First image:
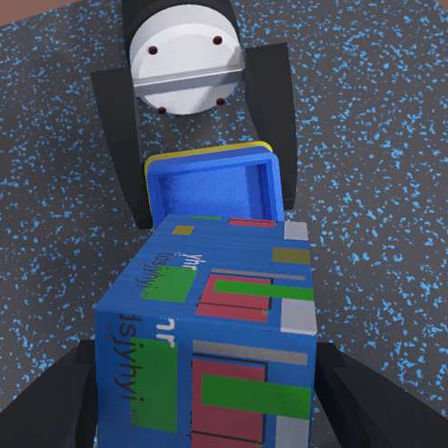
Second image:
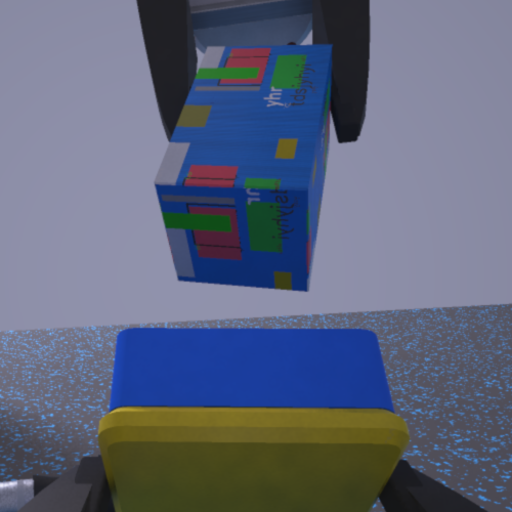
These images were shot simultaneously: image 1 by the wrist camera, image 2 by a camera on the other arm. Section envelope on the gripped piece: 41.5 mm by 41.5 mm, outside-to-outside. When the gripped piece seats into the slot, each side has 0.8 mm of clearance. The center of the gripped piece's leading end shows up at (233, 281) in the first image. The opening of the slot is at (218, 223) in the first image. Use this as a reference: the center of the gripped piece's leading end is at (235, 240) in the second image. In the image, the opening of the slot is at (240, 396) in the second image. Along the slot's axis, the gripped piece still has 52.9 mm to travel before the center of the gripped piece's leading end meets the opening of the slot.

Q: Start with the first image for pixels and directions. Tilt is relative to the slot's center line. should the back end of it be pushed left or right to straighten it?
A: right

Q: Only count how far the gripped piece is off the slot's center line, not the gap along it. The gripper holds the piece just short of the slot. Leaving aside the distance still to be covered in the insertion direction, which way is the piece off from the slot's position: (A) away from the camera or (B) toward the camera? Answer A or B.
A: A

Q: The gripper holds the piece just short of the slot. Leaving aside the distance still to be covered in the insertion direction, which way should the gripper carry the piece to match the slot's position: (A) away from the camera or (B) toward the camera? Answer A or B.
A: B

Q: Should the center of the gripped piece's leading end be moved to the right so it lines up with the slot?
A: Yes

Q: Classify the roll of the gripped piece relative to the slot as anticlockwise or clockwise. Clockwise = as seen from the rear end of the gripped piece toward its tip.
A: Clockwise

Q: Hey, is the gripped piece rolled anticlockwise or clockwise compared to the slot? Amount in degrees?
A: Clockwise, 8 degrees

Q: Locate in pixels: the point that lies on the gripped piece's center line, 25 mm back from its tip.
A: (224, 316)

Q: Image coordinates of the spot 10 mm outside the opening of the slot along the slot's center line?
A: (221, 230)

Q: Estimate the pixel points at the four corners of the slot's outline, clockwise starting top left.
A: (158, 178), (266, 164), (277, 266), (172, 279)

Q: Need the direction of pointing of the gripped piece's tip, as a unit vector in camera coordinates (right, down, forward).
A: [0.26, -0.19, 0.95]

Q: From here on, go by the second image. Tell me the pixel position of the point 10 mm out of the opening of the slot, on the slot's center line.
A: (238, 360)

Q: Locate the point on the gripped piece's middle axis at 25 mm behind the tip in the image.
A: (249, 183)

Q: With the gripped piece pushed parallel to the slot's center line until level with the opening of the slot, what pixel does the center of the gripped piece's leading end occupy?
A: (244, 403)

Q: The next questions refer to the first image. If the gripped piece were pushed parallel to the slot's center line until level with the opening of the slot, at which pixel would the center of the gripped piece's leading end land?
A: (216, 231)

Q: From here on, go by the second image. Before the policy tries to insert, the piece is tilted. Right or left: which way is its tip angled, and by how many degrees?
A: Left, 13 degrees
